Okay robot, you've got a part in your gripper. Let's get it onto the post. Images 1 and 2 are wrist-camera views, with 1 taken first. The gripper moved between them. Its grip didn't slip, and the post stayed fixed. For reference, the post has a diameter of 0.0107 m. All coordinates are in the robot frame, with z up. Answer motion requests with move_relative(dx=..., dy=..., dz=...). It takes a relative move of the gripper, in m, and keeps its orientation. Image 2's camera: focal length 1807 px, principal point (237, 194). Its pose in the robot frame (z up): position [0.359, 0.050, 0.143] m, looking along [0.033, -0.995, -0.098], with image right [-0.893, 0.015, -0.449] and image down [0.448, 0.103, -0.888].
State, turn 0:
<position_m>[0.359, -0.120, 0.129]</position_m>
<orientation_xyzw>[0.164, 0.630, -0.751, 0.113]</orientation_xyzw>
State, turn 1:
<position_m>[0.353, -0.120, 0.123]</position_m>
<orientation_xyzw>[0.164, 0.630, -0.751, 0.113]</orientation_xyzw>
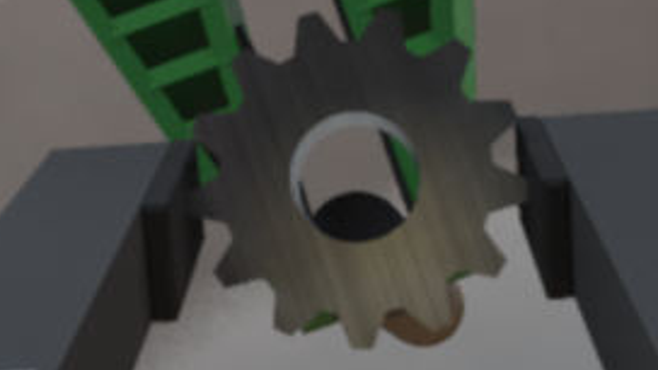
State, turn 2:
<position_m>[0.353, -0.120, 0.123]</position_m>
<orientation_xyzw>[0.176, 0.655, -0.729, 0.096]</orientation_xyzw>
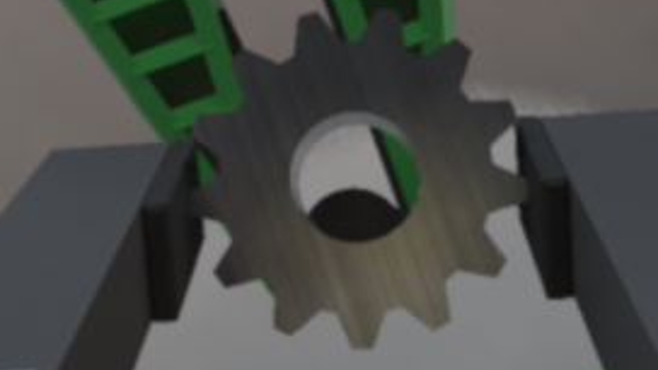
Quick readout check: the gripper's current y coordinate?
-0.120 m

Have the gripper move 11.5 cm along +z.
move_relative(dx=0.000, dy=0.000, dz=0.115)
